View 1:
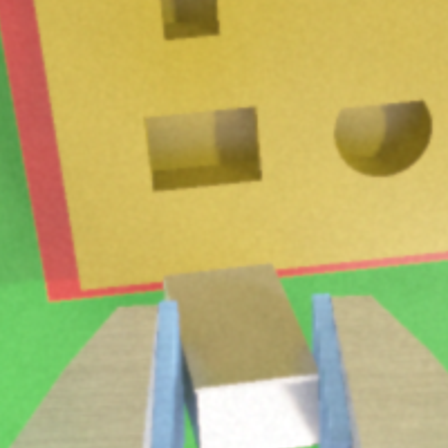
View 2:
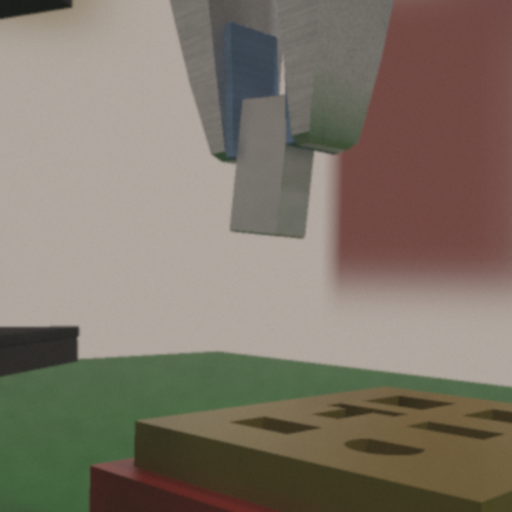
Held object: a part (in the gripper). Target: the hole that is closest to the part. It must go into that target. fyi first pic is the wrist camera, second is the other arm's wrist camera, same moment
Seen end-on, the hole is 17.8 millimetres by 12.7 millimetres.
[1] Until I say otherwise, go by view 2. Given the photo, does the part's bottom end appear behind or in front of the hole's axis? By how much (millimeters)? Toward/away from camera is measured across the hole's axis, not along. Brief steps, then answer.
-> View 2: tip at [266, 235], hole at [275, 424]
View 1: tip at [219, 300], hole at [203, 149]
Let g be the gap along the axis, d the offset away from view 2's camera, and s the offset to the right in view 2
s ≈ -2.9 mm
In view 2 it looks 42.0 mm out along the axis: 0.98 g + 0.18 d = 42.0
In view 1 it looks 20.0 mm out along the axis: 0.38 g - 0.71 d - 0.59 s = 20.0
Solving: g = 43.3 mm, d = -2.6 mm
Answer: 2.6 mm in front
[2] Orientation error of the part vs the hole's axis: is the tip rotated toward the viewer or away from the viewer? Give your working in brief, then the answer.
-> If it were straight, the part would be seen about 94° from end-on
It's seen about 90° from end-on
Its rear end leans 94 - 90 = 4° toward the viewer, so its tip points away from the viewer
Answer: away
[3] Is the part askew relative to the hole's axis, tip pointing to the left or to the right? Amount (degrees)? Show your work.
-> Tip at [266, 235]
30 mm back along its center line: [280, 102]
If it were straight, that would be at [269, 103]
The difference has a component of 10.8 px to the right
At about 4.43 px/mm, that's 10.8 / 4.43 = 2.4 mm
Its rear end leans asin(2.4 / 30) = 5° that way, so its tip points to the left
Answer: 5° left
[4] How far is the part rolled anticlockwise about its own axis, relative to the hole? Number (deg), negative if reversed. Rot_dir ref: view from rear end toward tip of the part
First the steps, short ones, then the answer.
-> Across its tip, its midline runs from [244, 233] to [290, 237]
Matched to the hole, that would run from [243, 233] to [291, 237]
So it's rolled about 2° clockwise
Answer: -2
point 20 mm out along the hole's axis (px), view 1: [210, 201]
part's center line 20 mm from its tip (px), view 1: [244, 373]
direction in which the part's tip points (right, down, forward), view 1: [-0.17, -0.51, 0.84]
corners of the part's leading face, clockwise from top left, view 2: [229, 231], [275, 235], [304, 239], [258, 234]
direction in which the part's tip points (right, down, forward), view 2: [-0.10, 0.99, 0.04]
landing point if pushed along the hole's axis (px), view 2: [262, 426]
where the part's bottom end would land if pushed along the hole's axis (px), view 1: [204, 173]
